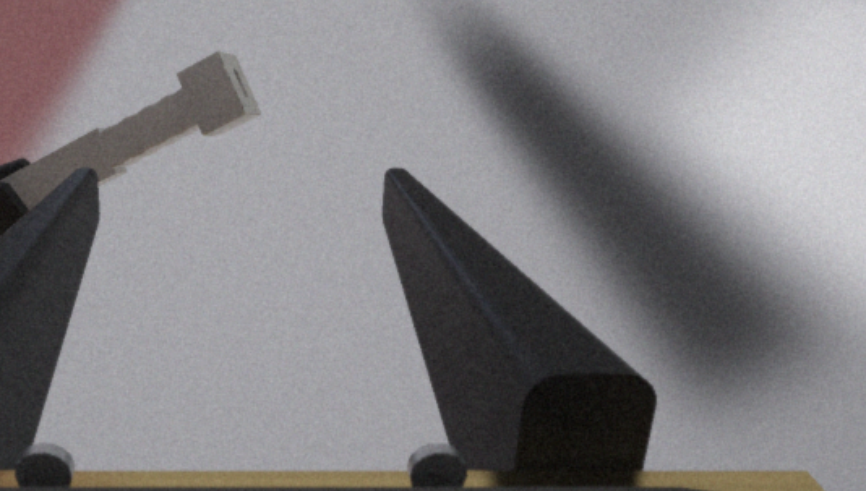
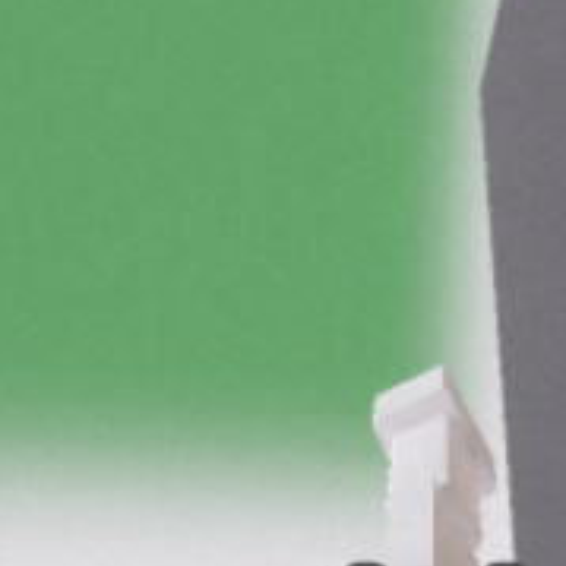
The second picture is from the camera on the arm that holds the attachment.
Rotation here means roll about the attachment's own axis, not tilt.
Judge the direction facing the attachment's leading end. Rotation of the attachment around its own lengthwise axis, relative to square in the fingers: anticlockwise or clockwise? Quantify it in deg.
26.4° clockwise
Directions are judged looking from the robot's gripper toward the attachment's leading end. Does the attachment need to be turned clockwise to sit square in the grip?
Yes
